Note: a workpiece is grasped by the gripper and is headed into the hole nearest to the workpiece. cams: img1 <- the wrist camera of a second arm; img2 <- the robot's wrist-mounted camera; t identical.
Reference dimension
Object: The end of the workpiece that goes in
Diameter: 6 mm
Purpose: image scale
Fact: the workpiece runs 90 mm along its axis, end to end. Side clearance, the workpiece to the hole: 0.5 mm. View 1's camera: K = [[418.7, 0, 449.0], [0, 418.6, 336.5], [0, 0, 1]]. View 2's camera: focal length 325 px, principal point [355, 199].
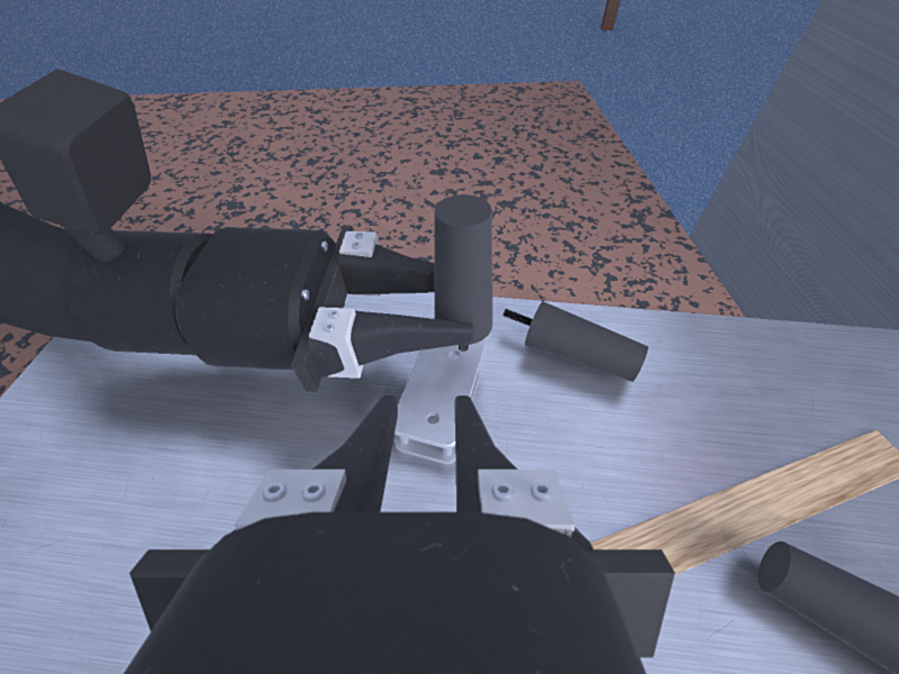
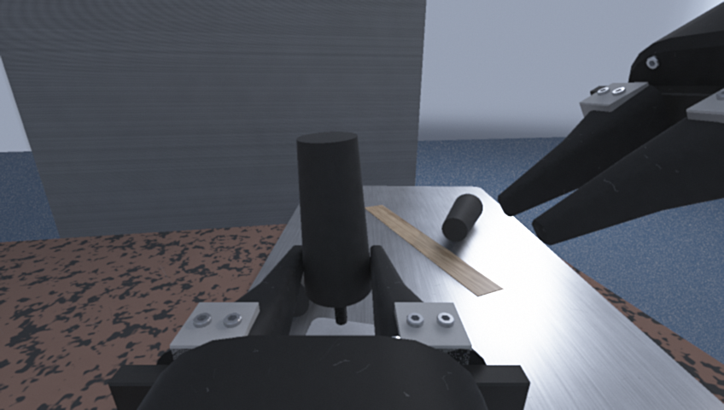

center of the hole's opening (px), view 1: [454, 355]
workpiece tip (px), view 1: [463, 347]
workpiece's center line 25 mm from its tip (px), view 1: [463, 317]
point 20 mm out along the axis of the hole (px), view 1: [455, 334]
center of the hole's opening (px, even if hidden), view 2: [341, 342]
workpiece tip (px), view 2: [341, 321]
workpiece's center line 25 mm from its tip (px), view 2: [338, 277]
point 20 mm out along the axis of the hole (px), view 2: [340, 307]
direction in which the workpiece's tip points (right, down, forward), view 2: [0.05, 0.93, 0.36]
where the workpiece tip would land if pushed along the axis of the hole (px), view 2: [341, 334]
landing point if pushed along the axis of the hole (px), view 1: [463, 355]

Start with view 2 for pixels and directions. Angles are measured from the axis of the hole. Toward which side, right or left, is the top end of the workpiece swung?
left

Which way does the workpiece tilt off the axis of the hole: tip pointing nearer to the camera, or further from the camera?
further

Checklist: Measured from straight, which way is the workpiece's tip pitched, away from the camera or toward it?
The tip is pitched 2° away from the camera.

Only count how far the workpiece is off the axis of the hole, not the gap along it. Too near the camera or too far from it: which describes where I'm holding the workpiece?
Too far from it.

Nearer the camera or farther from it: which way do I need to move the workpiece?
Nearer the camera.

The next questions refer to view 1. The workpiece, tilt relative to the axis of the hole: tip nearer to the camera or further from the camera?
nearer

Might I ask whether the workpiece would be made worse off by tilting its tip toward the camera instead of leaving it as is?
Yes

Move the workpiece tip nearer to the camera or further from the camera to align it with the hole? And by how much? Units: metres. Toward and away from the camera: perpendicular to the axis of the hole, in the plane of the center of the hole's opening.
further, 0.0002 m
